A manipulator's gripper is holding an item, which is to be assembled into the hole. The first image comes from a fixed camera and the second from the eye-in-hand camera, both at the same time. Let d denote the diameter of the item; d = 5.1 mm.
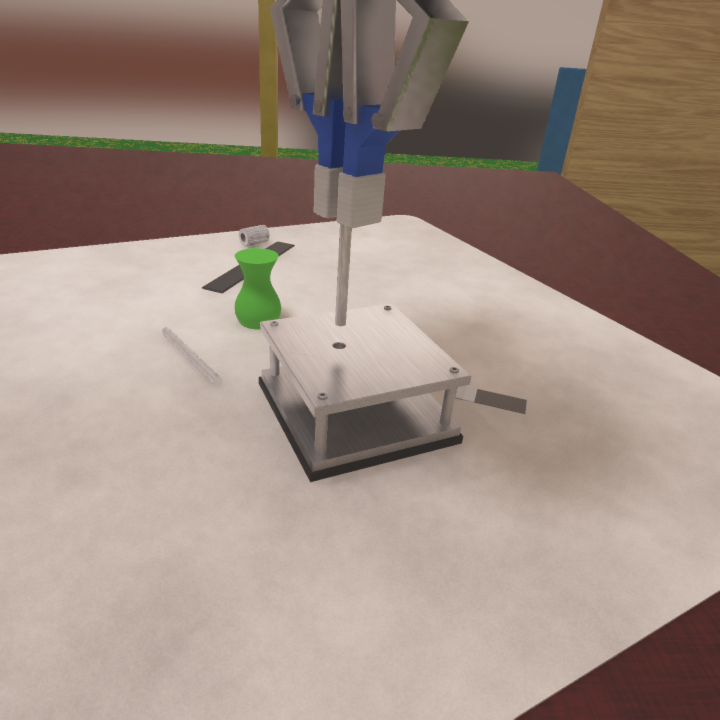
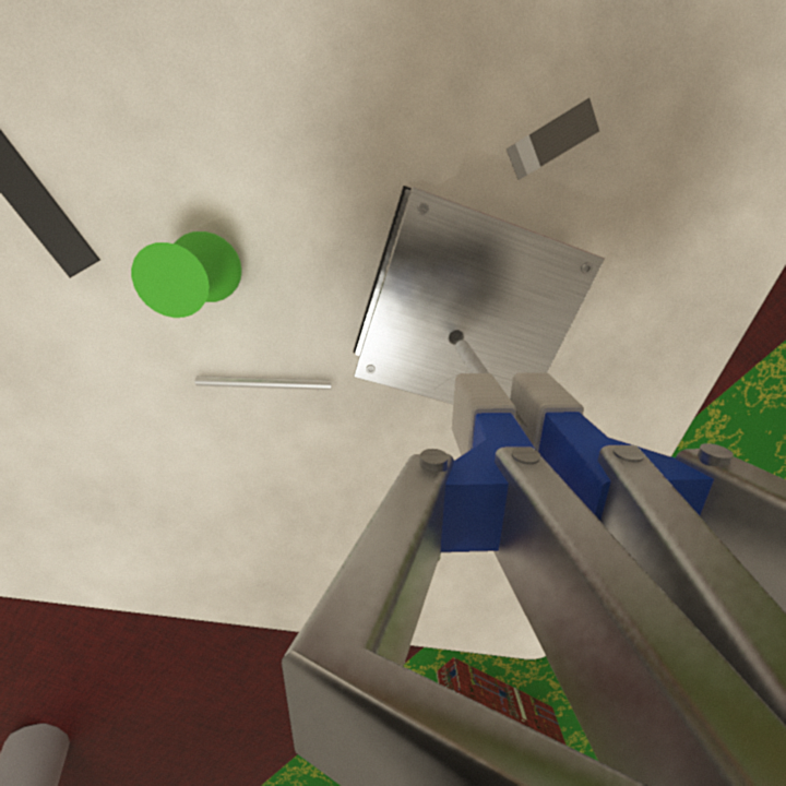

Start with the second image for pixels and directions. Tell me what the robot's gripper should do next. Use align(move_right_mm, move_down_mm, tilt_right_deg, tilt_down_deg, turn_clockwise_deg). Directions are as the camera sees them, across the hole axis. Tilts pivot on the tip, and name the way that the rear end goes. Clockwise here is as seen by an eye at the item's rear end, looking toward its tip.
align(0.0, 0.0, 0, 0, 0)
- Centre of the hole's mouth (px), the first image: (339, 345)
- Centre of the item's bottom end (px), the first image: (340, 323)
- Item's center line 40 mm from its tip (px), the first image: (345, 238)
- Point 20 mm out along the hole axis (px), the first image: (341, 306)
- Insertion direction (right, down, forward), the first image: [-0.06, 0.86, 0.50]
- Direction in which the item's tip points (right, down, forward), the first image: [-0.06, 0.86, 0.50]
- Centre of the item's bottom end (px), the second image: (462, 346)
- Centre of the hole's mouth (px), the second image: (456, 337)
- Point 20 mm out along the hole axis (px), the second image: (467, 354)
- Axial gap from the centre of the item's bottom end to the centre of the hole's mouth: 11 mm
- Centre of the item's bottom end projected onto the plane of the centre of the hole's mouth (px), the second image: (456, 337)
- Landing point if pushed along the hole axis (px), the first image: (339, 345)
